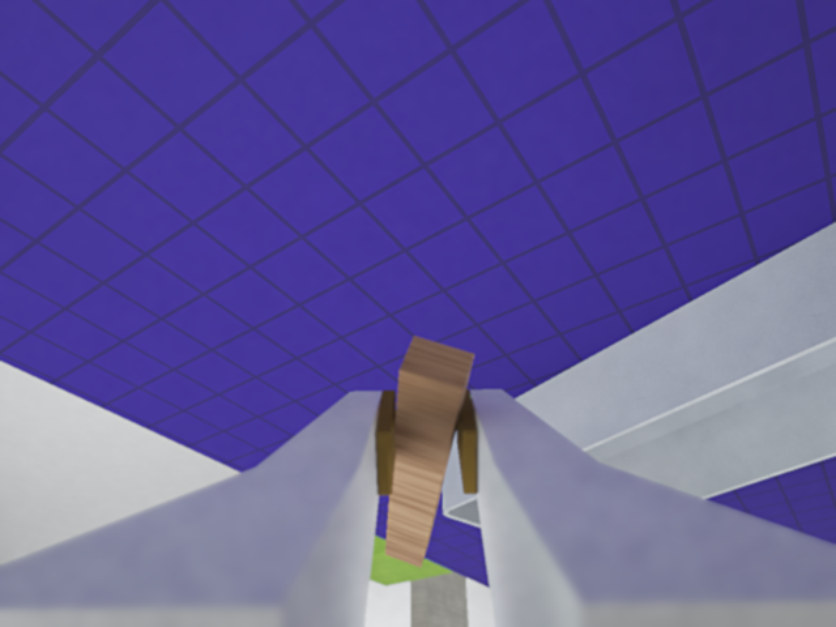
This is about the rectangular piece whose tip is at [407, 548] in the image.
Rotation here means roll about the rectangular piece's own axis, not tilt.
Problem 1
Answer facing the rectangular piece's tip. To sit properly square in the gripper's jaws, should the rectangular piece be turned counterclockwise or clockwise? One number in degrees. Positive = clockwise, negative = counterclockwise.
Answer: +19

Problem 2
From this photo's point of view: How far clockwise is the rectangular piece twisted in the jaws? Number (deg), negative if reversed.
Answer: +19

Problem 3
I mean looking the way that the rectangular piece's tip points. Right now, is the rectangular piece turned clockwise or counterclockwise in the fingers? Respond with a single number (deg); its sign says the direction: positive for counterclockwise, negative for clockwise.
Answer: -19

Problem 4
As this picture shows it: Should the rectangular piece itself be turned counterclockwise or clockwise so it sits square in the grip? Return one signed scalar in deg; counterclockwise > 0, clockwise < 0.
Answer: +19
